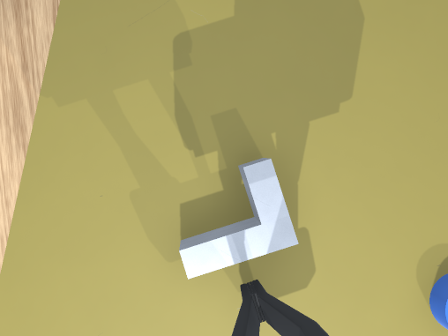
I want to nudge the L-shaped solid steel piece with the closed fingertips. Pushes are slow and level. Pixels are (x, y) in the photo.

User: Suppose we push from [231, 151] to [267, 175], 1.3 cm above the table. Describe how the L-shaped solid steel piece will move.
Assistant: It slides, and turns clockwise by about 25° (seen from above).

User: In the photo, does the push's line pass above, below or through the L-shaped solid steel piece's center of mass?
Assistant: Above it

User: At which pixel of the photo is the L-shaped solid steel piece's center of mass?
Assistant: [245, 223]

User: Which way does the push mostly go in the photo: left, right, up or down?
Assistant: right
